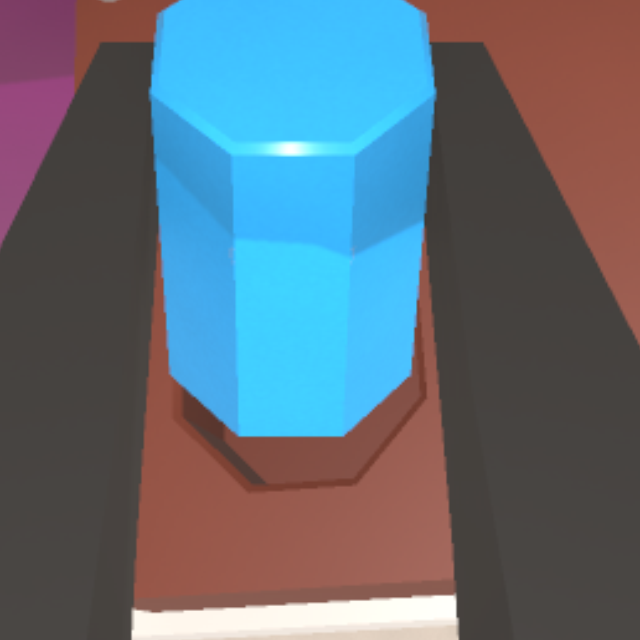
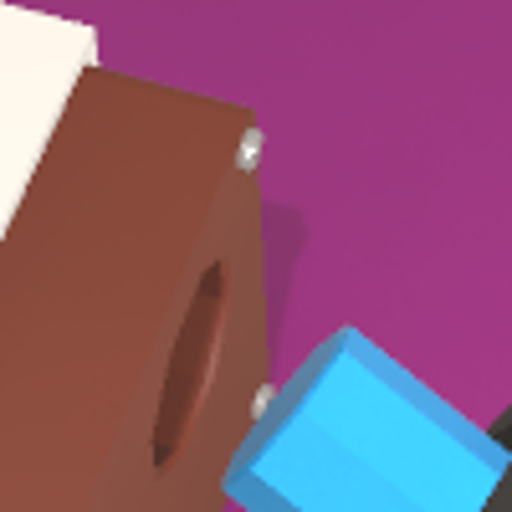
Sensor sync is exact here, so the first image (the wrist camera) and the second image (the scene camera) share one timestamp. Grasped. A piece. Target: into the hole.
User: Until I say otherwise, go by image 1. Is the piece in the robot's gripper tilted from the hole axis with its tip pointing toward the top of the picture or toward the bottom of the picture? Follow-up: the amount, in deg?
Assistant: 25 degrees down
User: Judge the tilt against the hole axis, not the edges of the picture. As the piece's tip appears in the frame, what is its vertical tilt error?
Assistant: Tip tilted down
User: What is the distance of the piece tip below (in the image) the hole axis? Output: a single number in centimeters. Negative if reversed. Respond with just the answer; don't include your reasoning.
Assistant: 0.11
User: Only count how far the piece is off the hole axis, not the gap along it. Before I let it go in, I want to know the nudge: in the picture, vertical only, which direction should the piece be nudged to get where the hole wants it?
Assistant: Up
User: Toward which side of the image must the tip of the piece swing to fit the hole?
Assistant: Right
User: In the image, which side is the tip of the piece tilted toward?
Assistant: Left
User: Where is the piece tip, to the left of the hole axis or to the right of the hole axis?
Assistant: right
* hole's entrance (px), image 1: (295, 353)
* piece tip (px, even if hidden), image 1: (289, 337)
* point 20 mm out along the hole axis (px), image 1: (261, 320)
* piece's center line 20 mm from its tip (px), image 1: (290, 228)
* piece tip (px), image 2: (283, 404)
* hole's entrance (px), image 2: (192, 366)
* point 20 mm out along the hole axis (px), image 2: (318, 402)
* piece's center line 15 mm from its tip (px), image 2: (361, 466)
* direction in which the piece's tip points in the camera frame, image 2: [-0.78, -0.63, -0.04]
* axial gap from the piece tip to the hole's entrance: 1.54 cm
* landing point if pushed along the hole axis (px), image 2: (187, 376)
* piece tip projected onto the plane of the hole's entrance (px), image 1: (314, 361)
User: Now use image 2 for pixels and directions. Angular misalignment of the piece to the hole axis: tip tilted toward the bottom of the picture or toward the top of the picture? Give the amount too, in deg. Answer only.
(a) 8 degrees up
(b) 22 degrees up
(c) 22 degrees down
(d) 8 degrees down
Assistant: b
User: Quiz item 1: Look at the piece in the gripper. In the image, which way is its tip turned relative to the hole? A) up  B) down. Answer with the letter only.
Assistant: A
